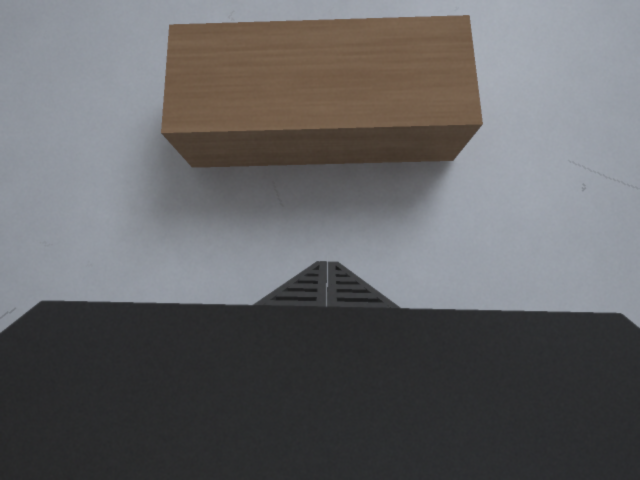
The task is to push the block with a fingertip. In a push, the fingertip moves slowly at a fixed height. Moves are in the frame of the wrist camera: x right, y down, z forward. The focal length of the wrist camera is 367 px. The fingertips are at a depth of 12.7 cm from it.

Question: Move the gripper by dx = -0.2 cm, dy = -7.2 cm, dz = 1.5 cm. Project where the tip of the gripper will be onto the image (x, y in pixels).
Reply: [321, 92]

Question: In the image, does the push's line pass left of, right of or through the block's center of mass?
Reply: Through it

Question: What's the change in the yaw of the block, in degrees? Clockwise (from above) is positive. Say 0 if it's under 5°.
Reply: 0
